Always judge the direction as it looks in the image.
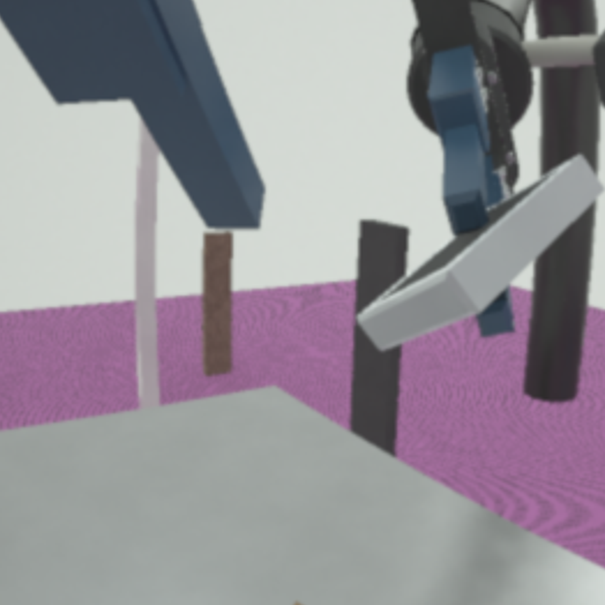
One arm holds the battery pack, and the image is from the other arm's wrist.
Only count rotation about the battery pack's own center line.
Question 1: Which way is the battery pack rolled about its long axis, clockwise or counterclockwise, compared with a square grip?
counterclockwise

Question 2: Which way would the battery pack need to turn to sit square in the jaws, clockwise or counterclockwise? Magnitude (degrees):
clockwise, 30.7°
